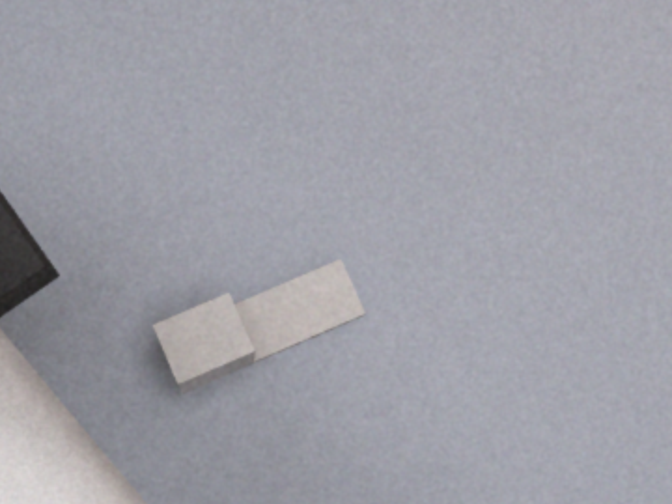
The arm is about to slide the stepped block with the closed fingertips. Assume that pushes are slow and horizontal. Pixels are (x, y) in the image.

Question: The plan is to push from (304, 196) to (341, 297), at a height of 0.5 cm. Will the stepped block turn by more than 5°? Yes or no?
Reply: Yes
